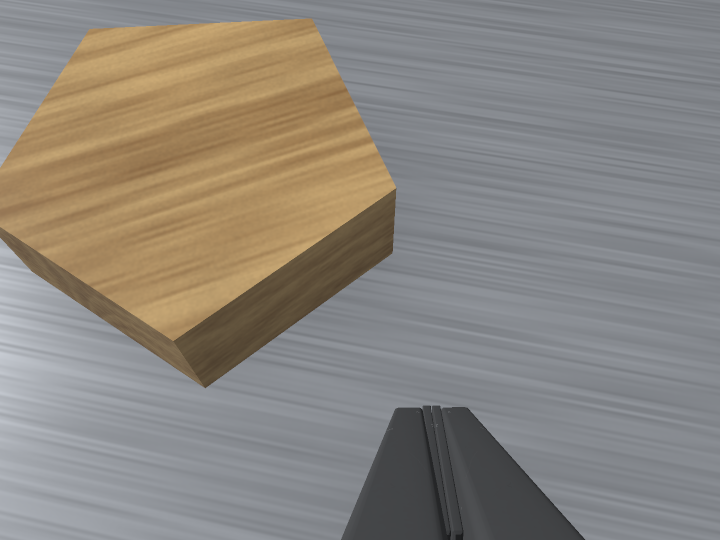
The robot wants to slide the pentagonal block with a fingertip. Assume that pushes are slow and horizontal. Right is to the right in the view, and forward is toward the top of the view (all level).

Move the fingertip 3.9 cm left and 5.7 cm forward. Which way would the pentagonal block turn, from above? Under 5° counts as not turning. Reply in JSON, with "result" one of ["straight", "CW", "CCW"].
{"result": "CCW"}

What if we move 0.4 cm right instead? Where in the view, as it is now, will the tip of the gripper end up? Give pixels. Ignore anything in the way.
(455, 444)

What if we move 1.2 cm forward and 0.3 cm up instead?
(427, 366)
